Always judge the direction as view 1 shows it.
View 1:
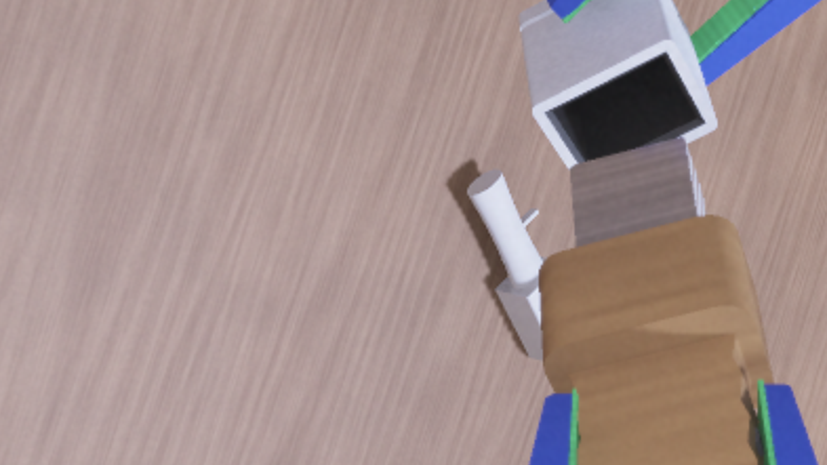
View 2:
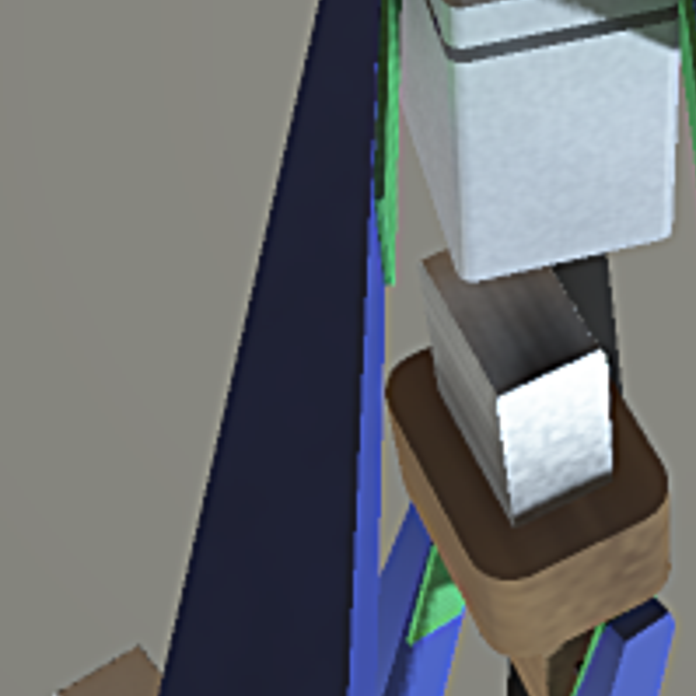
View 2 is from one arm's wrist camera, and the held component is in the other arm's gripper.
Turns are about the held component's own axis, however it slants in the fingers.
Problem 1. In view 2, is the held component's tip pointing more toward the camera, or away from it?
Toward
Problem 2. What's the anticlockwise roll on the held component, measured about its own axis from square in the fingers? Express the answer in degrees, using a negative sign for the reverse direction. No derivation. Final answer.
13
